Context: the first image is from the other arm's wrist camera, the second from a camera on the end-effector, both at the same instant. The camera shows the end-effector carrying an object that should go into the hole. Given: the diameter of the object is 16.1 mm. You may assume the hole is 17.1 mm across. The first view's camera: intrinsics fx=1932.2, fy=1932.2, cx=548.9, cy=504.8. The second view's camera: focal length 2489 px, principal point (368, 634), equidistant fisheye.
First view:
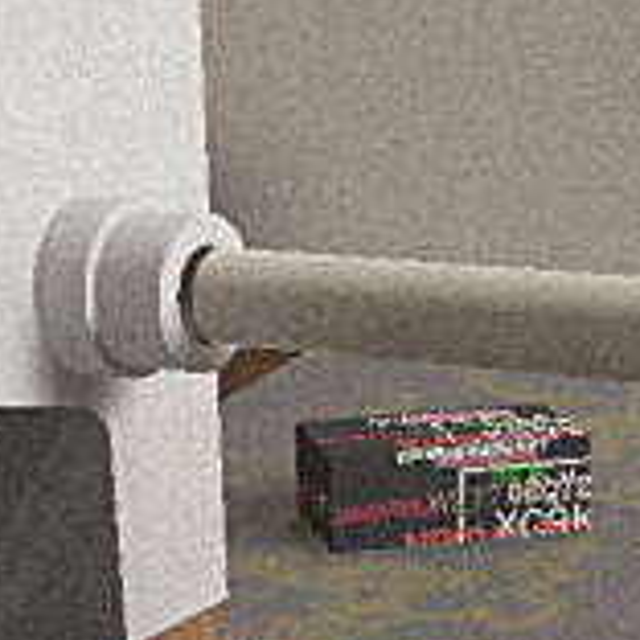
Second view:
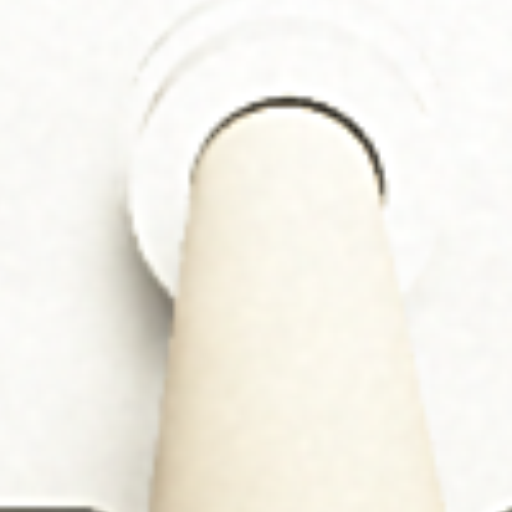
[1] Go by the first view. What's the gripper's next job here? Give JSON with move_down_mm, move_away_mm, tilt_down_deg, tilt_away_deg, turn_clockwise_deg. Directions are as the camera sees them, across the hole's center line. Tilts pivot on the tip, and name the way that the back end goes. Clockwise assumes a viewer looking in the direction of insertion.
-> {"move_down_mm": -0.1, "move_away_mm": 0.3, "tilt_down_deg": 0, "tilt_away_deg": 0, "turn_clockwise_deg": 0}
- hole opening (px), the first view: (206, 294)
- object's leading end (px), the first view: (219, 295)
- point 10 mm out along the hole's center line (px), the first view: (256, 298)
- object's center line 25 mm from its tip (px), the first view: (349, 306)
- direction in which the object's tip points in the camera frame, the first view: [-0.91, -0.11, 0.39]
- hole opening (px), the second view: (287, 192)
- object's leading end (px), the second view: (284, 200)
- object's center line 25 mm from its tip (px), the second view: (286, 271)
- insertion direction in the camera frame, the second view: [-0.04, -0.38, 0.92]
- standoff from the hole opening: 2.8 mm
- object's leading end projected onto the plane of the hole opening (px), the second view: (284, 193)
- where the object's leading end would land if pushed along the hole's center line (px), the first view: (205, 294)

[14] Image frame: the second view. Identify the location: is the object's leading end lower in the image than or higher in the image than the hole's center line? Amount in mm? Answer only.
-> 0.0 mm
